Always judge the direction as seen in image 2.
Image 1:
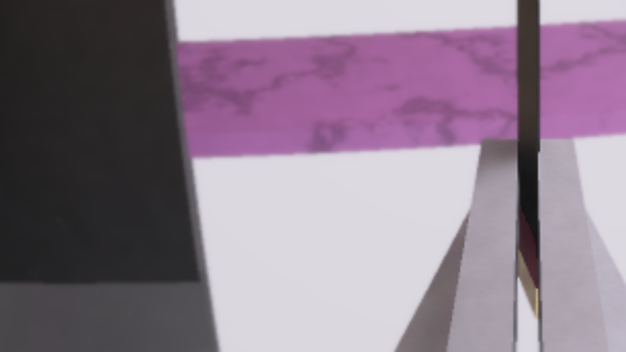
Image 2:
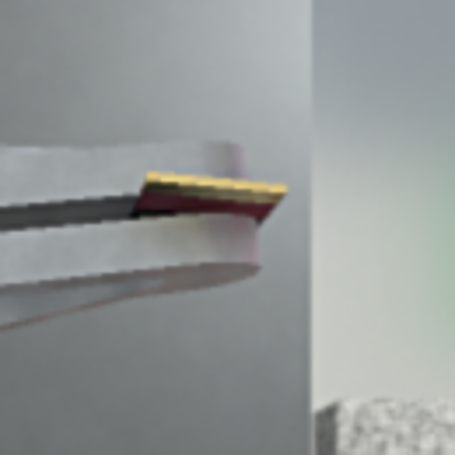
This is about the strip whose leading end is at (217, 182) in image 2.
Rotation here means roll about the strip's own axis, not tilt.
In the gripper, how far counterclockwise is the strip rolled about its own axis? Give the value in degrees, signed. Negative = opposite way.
-11
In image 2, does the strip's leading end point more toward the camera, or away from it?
toward
